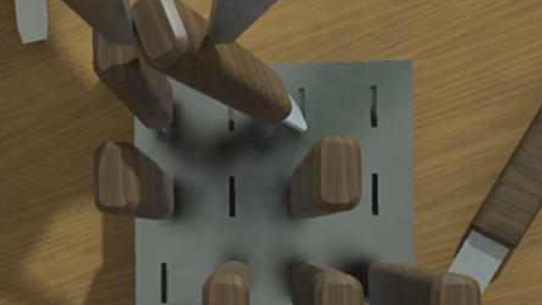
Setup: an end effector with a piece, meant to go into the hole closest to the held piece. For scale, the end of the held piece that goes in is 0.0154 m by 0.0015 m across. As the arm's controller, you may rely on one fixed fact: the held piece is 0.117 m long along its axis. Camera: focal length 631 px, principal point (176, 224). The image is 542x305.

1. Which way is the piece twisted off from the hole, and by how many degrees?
Counterclockwise, 23°
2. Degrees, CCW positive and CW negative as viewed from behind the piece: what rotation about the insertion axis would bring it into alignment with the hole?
-23°
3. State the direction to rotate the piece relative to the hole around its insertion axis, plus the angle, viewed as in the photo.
clockwise, 23°
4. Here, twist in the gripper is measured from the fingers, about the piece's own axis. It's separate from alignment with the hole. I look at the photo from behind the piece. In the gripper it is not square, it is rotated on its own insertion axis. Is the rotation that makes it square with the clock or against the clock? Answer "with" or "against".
with
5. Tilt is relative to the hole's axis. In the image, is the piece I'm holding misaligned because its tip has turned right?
Yes
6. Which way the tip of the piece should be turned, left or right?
It should be turned to the left.
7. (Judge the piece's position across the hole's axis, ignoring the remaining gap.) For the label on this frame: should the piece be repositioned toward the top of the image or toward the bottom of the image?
Top
